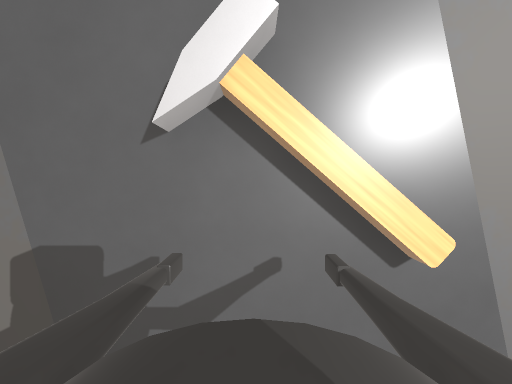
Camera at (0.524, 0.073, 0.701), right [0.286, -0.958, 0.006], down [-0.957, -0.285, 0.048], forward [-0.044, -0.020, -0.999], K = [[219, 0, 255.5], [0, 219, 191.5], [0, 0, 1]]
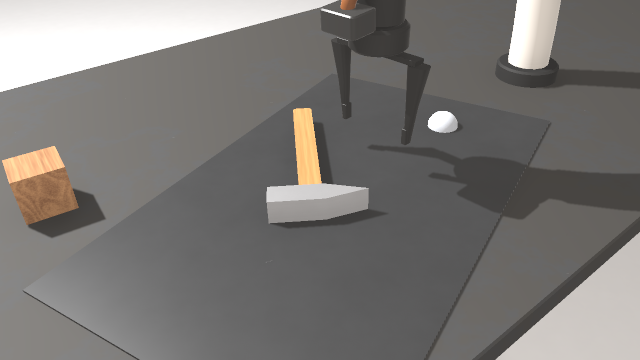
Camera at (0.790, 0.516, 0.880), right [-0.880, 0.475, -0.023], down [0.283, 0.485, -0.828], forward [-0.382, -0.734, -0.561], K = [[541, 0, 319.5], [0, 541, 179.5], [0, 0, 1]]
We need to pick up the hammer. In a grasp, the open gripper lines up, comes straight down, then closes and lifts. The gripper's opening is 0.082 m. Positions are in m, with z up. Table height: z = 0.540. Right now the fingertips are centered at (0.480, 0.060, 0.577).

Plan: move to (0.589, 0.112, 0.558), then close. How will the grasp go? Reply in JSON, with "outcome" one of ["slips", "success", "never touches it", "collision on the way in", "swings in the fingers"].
{"outcome": "success"}

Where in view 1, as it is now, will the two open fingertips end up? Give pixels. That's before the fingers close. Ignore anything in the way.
(159, 64) and (288, 66)

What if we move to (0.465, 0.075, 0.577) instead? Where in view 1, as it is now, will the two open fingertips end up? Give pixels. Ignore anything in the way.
(150, 278) and (292, 279)

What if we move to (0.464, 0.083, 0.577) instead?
(137, 275) and (279, 276)

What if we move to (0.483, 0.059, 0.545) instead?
(200, 241) and (313, 242)
